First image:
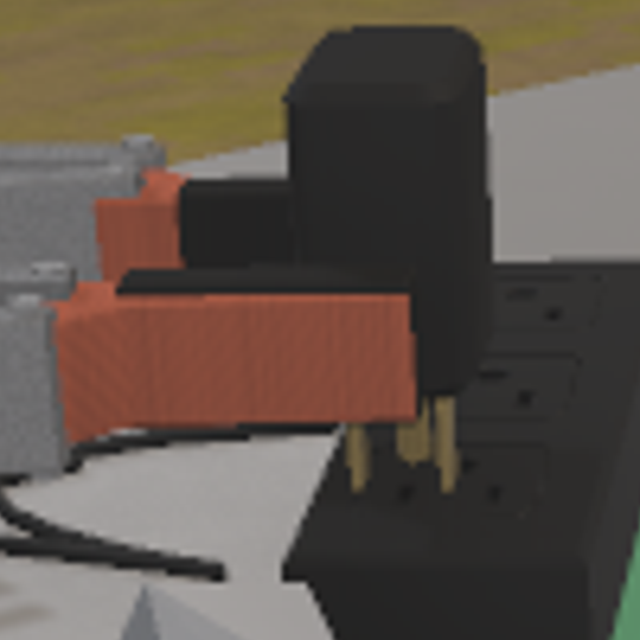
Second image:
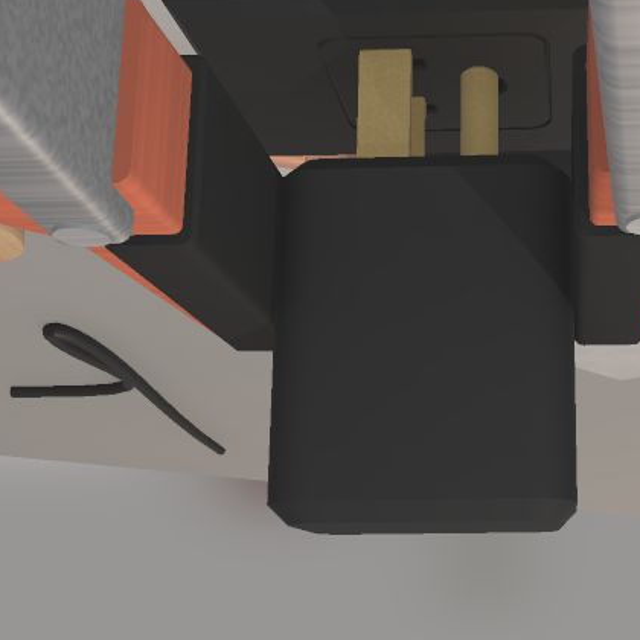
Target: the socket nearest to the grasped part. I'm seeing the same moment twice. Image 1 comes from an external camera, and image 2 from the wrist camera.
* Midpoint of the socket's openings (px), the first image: [452, 479]
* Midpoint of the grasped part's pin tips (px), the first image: [409, 472]
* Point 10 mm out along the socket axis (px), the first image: [448, 411]
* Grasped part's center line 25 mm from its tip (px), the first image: [399, 297]
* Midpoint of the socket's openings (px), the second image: [441, 87]
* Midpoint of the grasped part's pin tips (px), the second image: [433, 74]
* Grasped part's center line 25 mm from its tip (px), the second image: [432, 260]
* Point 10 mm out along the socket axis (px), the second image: [441, 156]
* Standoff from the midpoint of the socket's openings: 1.3 mm
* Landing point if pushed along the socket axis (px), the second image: [433, 65]
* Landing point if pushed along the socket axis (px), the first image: [410, 480]
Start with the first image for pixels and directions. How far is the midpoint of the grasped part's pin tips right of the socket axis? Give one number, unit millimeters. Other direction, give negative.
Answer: -6.0
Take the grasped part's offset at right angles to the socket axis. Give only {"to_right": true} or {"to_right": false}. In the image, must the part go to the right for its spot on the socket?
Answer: {"to_right": true}
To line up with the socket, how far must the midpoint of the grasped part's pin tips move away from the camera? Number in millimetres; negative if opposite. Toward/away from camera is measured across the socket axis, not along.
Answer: -0.6
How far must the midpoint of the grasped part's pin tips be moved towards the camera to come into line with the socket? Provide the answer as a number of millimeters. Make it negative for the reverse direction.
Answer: 0.6
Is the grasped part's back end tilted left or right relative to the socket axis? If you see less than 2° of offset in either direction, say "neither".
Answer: neither
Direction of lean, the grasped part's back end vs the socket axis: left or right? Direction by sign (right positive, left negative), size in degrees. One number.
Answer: 0
